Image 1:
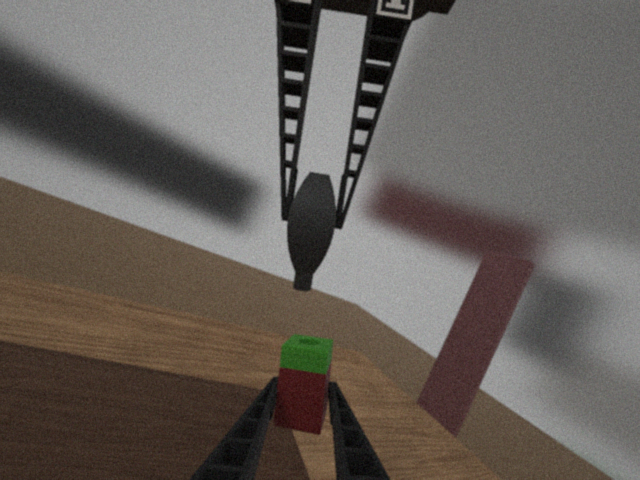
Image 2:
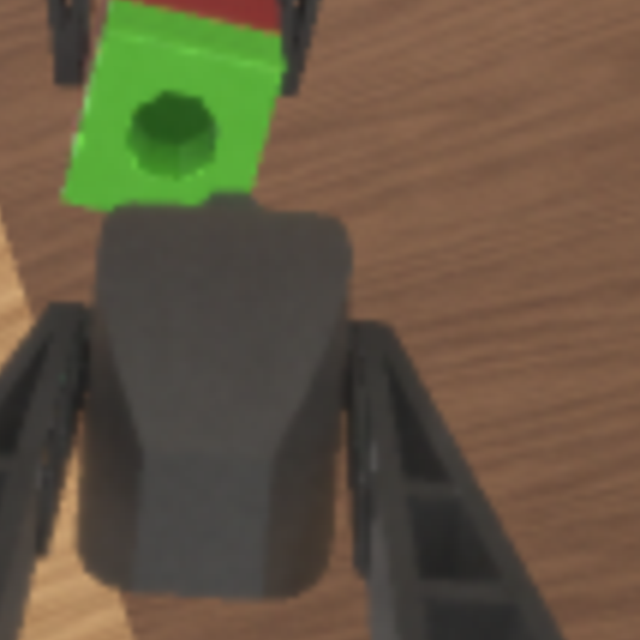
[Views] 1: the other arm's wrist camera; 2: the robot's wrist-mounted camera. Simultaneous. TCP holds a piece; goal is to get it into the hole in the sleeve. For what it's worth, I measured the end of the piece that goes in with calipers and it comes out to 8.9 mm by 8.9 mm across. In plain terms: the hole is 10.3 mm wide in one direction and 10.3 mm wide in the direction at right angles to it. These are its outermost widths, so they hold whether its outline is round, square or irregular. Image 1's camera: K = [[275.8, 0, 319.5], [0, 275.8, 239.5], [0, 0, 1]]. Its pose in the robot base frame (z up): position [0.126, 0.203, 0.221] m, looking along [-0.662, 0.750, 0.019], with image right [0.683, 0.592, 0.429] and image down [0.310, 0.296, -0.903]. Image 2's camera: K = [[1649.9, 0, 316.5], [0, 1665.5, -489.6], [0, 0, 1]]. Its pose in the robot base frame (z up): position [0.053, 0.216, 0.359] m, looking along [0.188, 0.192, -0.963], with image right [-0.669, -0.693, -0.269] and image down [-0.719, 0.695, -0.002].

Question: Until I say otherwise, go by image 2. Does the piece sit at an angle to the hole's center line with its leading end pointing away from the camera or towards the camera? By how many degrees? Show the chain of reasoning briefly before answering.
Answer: Leading end at (229, 234)
50 mm back along its center line: (206, 483)
If it were straight, that would be at (238, 603)
The difference has a component of 112.8 px towards the camera
At about 12.98 px/mm, that's 112.8 / 12.98 = 8.7 mm
Its rear end leans asin(8.7 / 50) = 10° that way, so its leading end points away from the camera
Answer: away, 10°

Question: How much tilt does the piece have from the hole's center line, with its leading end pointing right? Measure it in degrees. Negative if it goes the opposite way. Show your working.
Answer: Leading end at (229, 234)
50 mm back along its center line: (206, 483)
If it were straight, that would be at (238, 603)
The difference has a component of 32.8 px left
At about 13.81 px/mm, that's 32.8 / 13.81 = 2.4 mm
Its rear end leans asin(2.4 / 50) = 3° that way, so its leading end points right
Answer: 3
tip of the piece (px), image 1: (301, 288)
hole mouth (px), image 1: (309, 341)
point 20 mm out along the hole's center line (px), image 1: (313, 300)
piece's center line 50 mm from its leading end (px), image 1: (317, 186)
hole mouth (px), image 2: (172, 137)
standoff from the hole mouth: 25.4 mm
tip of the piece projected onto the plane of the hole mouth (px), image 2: (226, 118)
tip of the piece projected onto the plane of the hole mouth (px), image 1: (296, 341)

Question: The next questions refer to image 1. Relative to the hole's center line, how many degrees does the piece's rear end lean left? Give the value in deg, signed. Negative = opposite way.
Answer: -3

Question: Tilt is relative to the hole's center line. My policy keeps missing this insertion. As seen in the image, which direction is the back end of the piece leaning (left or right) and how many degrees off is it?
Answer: Right, 3 degrees
